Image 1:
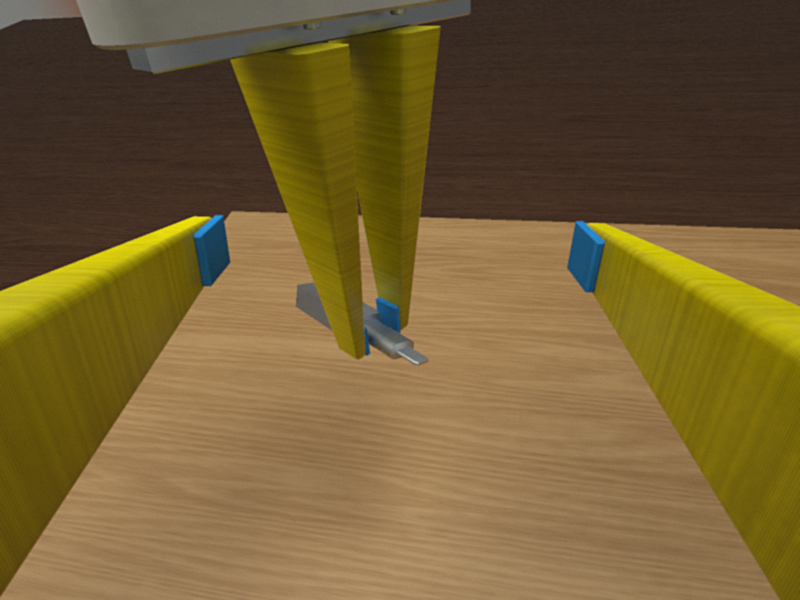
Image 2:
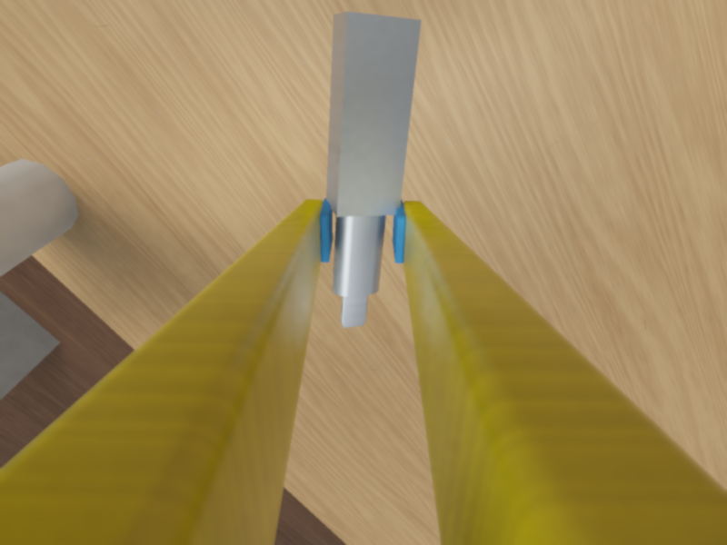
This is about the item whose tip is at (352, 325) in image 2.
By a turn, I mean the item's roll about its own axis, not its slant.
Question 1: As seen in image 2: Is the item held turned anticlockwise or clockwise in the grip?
anticlockwise

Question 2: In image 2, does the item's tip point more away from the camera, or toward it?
away
